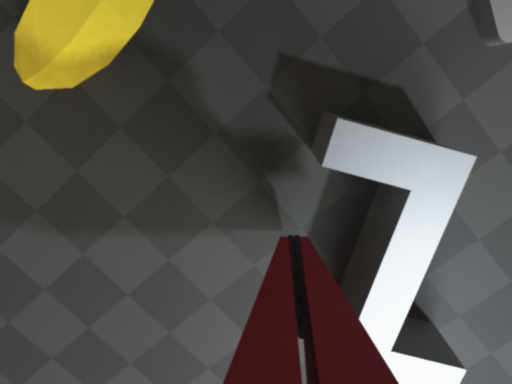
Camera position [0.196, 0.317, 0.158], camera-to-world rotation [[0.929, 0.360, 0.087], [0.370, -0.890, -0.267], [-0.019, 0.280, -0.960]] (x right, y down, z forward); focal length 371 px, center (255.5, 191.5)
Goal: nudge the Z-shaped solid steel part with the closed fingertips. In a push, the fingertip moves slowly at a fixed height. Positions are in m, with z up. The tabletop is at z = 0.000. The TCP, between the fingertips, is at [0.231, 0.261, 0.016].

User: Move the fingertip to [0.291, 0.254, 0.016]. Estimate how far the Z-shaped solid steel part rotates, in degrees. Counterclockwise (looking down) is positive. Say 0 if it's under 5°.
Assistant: 31

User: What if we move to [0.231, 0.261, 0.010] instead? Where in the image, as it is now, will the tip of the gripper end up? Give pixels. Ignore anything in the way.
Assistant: [291, 241]

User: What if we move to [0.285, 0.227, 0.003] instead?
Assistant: [364, 333]

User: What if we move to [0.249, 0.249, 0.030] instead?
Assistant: [324, 304]

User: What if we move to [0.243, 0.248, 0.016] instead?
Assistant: [305, 284]

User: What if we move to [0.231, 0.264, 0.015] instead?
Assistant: [295, 241]

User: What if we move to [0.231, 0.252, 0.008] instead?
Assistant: [283, 257]
